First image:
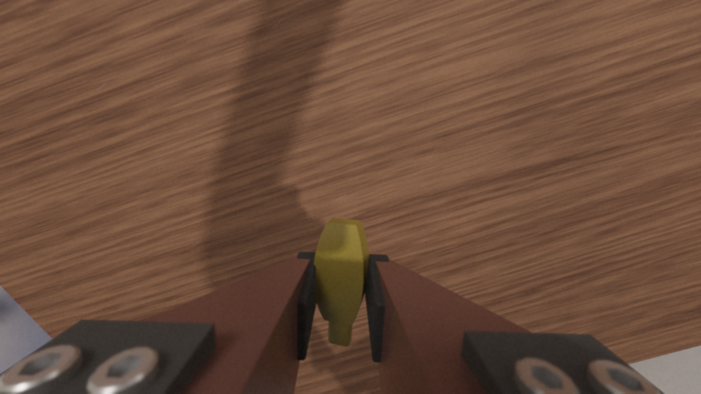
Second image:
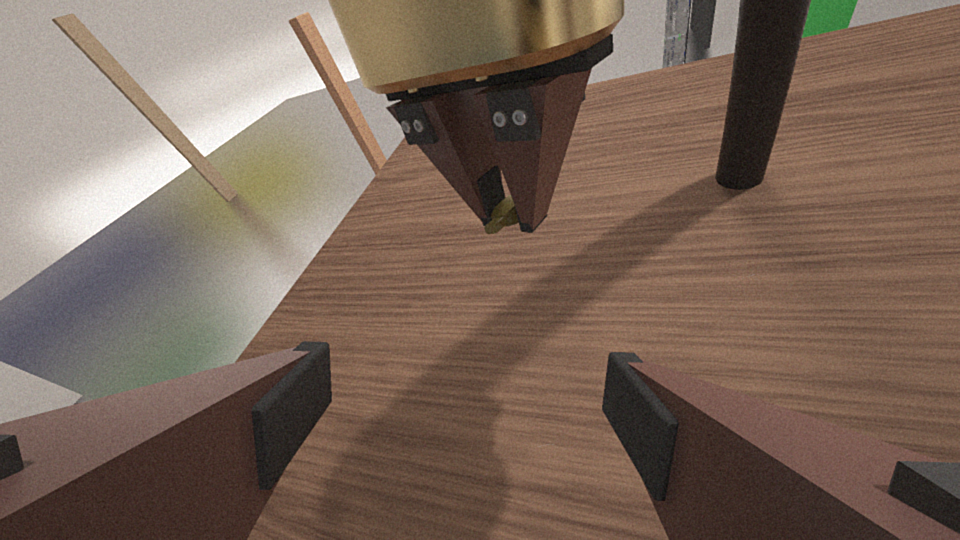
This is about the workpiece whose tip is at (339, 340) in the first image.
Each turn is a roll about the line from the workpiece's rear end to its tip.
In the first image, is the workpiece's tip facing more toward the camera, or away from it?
Away
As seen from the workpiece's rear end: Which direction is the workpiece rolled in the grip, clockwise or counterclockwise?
Clockwise
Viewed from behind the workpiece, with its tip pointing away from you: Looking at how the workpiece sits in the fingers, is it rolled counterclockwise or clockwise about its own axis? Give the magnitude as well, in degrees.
Clockwise, 14.5°
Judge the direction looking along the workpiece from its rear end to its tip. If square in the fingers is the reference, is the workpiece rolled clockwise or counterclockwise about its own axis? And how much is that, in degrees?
Clockwise, 14.5°
